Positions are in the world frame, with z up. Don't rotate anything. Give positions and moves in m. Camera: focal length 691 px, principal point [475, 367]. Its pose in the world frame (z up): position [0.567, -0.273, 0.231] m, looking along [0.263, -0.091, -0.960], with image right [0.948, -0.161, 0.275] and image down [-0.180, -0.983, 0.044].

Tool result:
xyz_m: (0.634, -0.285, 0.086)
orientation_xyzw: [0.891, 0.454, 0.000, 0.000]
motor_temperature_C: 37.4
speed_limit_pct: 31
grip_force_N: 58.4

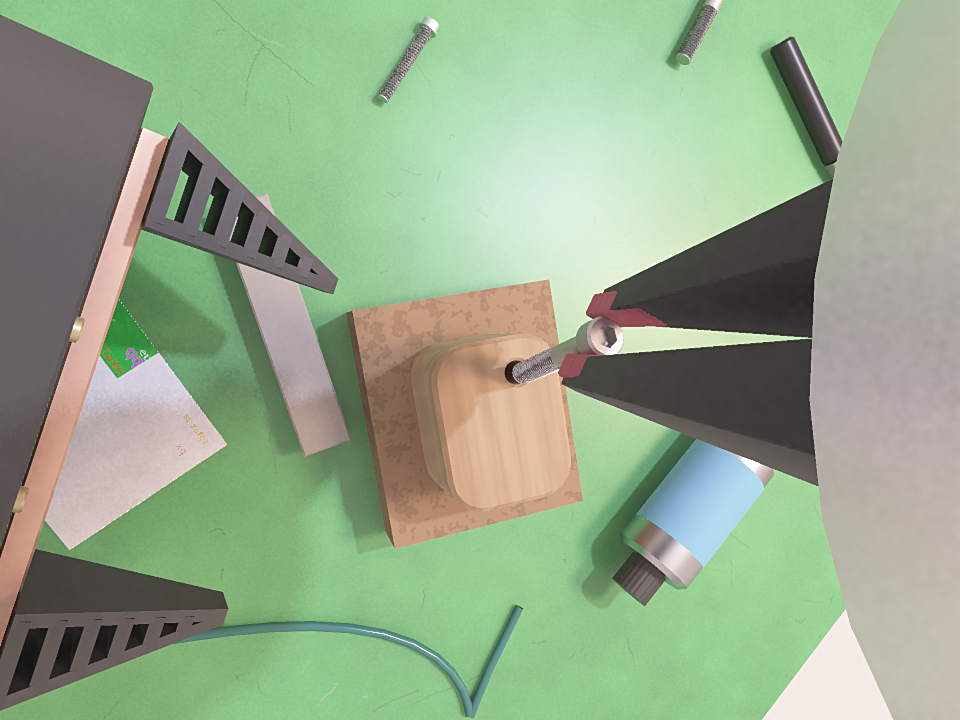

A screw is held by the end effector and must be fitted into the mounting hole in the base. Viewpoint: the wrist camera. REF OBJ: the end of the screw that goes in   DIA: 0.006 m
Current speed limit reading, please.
31%
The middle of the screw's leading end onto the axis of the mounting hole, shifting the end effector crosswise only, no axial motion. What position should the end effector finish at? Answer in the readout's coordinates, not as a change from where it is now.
(0.634, -0.285, 0.086)
